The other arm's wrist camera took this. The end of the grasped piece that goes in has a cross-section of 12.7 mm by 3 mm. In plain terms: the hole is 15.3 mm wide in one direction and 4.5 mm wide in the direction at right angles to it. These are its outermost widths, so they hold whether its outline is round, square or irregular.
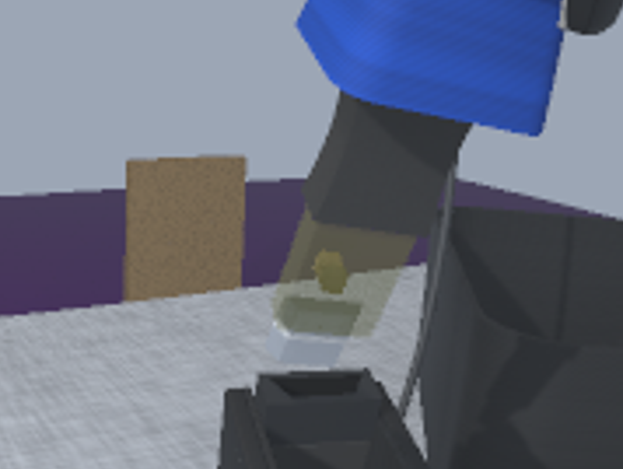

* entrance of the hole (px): (320, 386)
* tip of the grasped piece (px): (304, 358)
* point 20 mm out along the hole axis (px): (341, 274)
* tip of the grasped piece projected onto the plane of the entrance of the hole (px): (300, 376)
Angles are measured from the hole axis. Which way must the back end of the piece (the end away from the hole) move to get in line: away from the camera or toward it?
Away from the camera
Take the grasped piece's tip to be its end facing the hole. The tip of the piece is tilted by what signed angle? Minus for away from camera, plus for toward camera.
-3°
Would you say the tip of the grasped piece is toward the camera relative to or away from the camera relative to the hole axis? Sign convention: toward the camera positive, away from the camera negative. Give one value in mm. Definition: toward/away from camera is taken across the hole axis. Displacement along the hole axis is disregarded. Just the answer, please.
-1
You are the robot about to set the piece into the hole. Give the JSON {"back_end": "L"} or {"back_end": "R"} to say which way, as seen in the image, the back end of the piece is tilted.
{"back_end": "R"}
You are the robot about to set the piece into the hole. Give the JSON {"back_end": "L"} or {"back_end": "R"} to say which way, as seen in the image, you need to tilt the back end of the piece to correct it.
{"back_end": "L"}
